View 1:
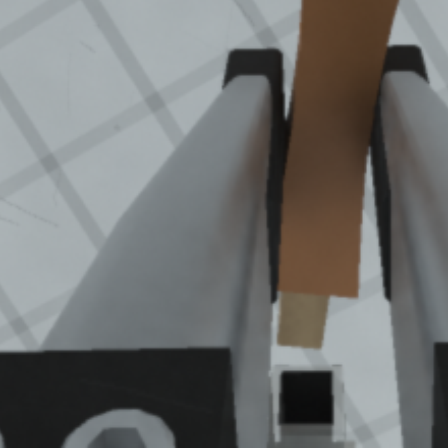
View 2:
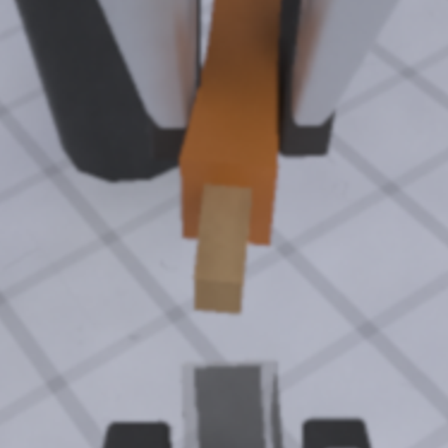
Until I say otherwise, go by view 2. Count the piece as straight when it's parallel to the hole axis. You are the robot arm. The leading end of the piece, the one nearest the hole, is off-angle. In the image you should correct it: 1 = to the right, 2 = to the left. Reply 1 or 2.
1

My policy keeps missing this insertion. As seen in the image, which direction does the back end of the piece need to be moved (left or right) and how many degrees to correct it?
Left, 8.2 degrees

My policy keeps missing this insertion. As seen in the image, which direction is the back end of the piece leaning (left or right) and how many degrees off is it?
Right, 8.2 degrees

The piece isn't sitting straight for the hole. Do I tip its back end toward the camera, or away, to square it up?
Away

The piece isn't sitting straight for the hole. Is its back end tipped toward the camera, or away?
Toward

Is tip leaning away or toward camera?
away
